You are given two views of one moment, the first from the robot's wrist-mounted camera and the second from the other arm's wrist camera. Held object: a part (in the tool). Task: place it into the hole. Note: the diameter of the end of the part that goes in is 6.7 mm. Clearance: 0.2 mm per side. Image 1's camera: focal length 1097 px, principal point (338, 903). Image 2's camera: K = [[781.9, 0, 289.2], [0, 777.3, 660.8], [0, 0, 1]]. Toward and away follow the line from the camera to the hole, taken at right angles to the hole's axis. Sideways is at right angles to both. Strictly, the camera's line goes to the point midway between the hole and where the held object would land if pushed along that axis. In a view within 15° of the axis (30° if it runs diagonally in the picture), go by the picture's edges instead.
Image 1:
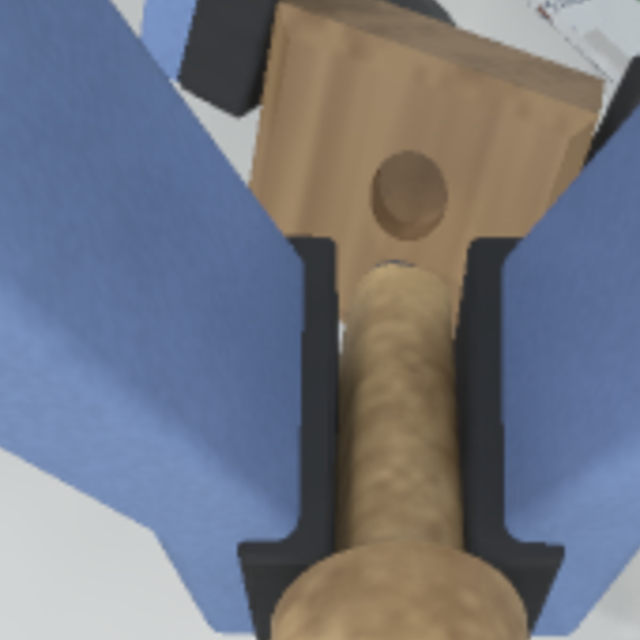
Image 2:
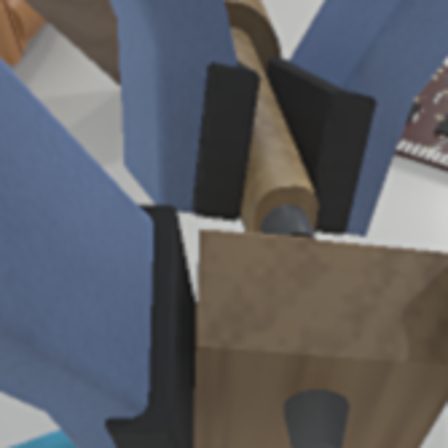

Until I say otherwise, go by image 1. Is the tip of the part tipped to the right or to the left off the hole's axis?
Left
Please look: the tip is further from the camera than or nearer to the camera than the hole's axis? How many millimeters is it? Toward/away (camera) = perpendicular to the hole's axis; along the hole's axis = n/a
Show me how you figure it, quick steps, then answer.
Image 1: tip at (393, 296), hole at (408, 197)
Image 2: tip at (294, 254), hole at (313, 290)
Let g be the gap along the axis, d the offset away from image 1's camera, and s the offset to the right in image 1
s ≈ 2.6 mm
In image 1 it looks 6.9 mm out along the axis: 0.28 g + 0.96 d - 0.04 s = 6.9
In image 2 it looks 4.3 mm out along the axis: 0.78 g - 0.62 d - 0.02 s = 4.3
Solving: g = 9.2 mm, d = 4.6 mm
Final answer: Further, 4.6 mm
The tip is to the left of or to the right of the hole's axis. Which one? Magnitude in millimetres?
Right, 2.6 mm
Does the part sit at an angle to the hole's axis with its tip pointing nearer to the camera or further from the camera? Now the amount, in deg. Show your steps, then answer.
Tip at (393, 296)
30 mm back along its center line: (397, 541)
If it were straight, that would be at (325, 444)
The difference has a component of 57.3 px further from the camera
At about 12.82 px/mm, that's 57.3 / 12.82 = 4.5 mm
Its rear end leans asin(4.5 / 30) = 9° that way, so its tip points nearer to the camera
Final answer: Nearer, 9 degrees
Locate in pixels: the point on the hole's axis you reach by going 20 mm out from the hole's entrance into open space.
(370, 270)
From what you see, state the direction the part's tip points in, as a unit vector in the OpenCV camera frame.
[0.02, -0.88, 0.48]
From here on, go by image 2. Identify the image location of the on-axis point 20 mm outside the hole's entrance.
(311, 154)
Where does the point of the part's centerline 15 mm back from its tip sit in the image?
(265, 179)
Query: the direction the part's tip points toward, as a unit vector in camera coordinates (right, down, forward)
[0.26, 0.89, -0.38]
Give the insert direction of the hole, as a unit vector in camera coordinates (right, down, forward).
[0.01, 0.97, -0.23]
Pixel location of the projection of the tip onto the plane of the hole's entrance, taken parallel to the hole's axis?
(295, 316)
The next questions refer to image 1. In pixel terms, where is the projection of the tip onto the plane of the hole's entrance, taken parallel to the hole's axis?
(409, 261)
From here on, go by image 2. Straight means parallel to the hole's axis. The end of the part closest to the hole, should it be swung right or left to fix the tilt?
It should be swung left.
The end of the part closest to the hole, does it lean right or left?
It leans right.
